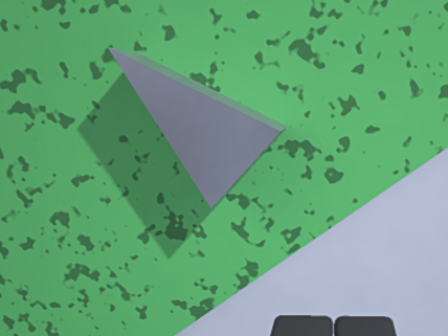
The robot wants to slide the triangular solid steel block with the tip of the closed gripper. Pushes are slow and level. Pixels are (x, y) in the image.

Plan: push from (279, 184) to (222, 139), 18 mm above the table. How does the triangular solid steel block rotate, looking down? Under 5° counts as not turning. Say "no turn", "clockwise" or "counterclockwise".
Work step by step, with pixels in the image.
In the image, it goes mostly left.
The center of mass is at (210, 129).
The push's line passes through the center of mass.
Pushing left, through the center of mass, slides it with almost no turn.
Answer: no turn
